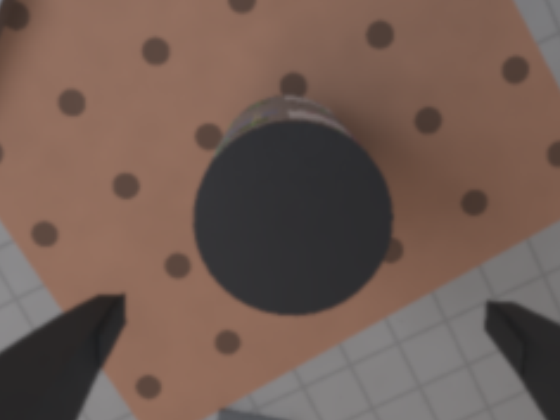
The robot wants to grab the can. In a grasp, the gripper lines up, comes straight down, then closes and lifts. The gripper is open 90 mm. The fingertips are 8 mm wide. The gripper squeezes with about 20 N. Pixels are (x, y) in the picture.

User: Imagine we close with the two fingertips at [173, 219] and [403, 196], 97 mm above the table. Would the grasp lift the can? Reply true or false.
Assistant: true
